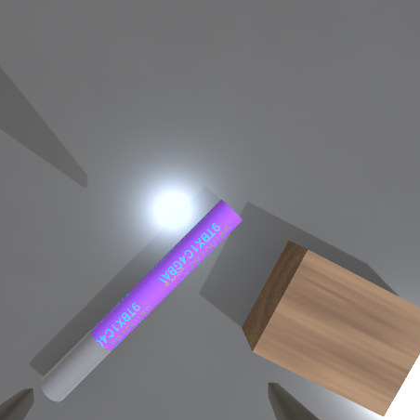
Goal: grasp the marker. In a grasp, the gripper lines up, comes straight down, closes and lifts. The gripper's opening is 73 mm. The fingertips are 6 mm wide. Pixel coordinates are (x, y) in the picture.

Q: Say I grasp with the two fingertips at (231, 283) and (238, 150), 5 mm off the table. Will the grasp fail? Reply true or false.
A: true
